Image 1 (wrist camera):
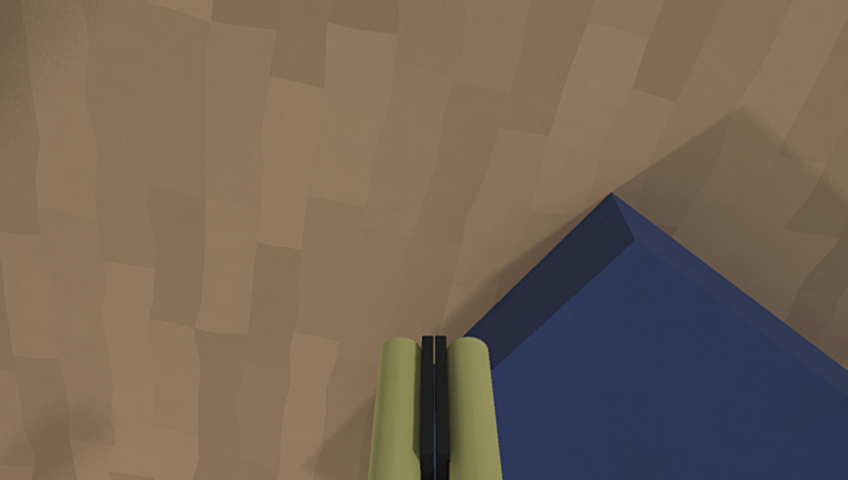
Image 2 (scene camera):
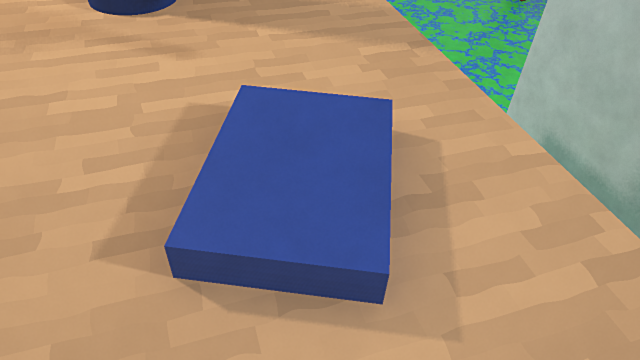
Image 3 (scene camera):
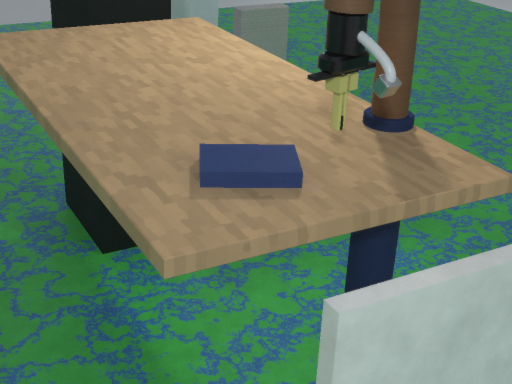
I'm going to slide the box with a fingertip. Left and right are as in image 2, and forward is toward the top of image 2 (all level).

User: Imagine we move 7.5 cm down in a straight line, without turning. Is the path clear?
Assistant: Yes
